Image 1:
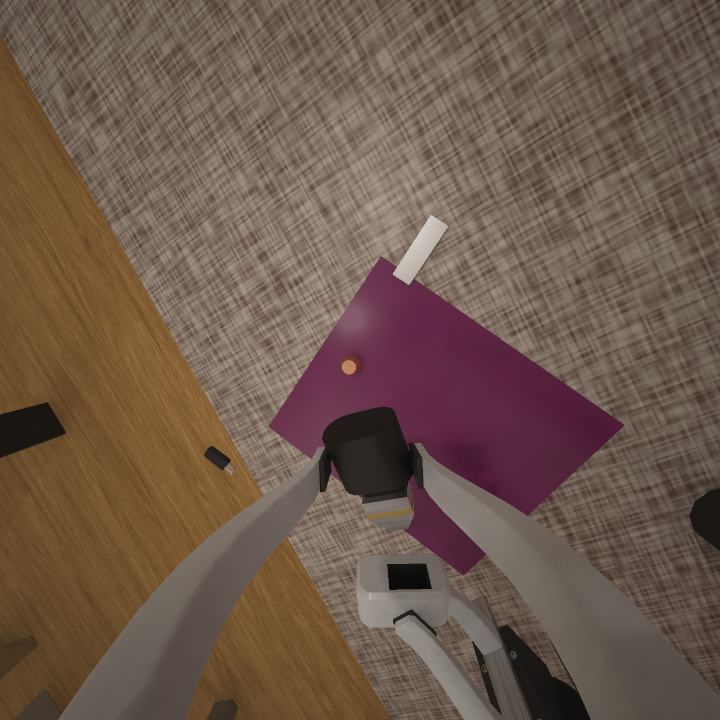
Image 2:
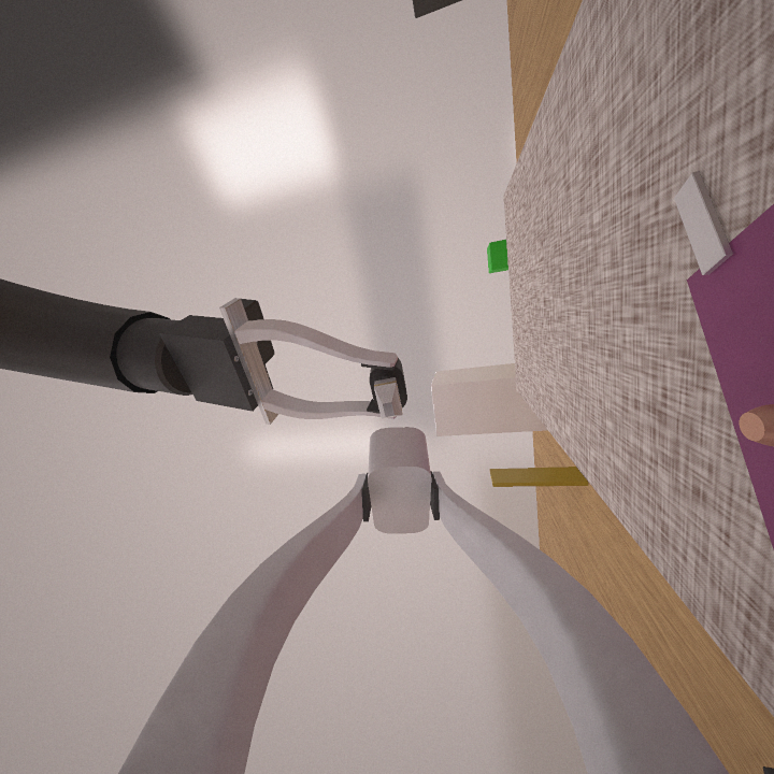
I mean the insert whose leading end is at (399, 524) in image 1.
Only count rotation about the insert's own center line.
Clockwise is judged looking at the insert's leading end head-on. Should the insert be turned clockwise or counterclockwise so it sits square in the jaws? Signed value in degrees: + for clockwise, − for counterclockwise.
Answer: 9
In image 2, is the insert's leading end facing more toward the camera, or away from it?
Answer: toward
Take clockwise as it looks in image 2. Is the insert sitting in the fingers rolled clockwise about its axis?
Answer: no
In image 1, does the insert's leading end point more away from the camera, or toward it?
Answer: away
